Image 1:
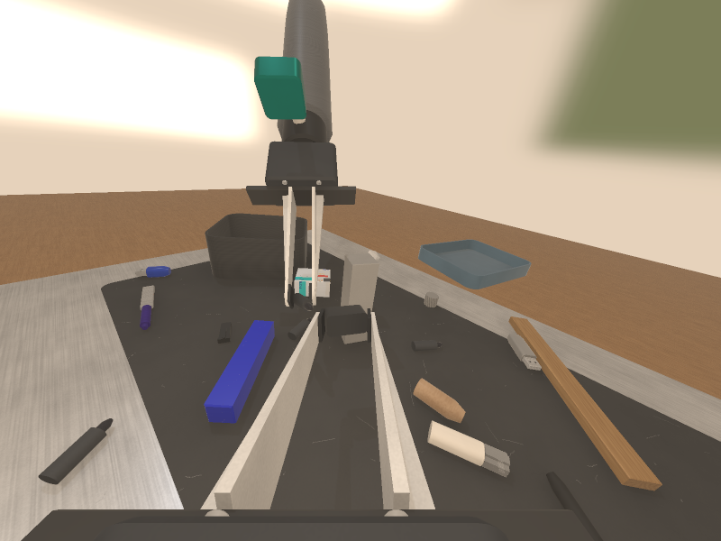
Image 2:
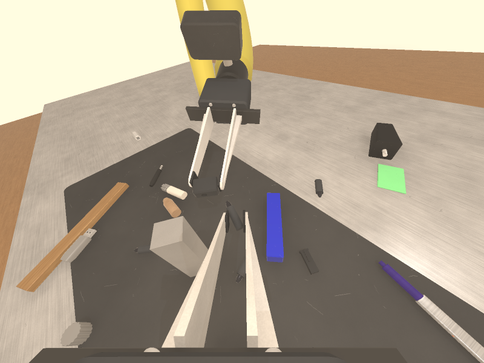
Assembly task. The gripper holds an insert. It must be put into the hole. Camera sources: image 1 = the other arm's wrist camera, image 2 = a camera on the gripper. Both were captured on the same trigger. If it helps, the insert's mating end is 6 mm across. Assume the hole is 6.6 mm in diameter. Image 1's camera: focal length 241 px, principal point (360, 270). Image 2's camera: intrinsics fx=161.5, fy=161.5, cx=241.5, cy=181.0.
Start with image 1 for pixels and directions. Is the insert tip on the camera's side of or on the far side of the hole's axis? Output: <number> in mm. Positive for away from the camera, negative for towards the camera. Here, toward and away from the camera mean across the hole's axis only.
-8.9
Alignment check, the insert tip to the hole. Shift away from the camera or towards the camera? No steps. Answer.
away
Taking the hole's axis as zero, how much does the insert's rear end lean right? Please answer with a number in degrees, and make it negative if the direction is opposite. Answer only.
-19
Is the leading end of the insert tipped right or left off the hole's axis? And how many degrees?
right, 19 deg
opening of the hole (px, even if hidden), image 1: (346, 314)
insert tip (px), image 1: (311, 308)
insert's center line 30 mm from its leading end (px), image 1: (298, 299)
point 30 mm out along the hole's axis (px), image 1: (339, 301)
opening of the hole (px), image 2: (204, 195)
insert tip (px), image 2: (226, 201)
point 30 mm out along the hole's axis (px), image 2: (205, 221)
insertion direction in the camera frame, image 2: [-0.14, -0.87, 0.48]
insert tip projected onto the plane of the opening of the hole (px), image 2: (225, 191)
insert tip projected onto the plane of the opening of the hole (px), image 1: (312, 315)
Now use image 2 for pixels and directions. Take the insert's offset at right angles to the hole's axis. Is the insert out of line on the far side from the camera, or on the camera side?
On the camera side, 6.5 mm.
